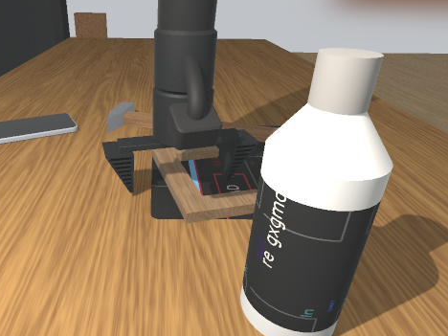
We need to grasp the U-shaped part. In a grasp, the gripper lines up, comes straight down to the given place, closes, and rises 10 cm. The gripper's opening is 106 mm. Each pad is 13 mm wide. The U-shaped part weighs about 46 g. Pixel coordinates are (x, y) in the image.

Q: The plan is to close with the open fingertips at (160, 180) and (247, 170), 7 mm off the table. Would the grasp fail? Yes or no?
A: No
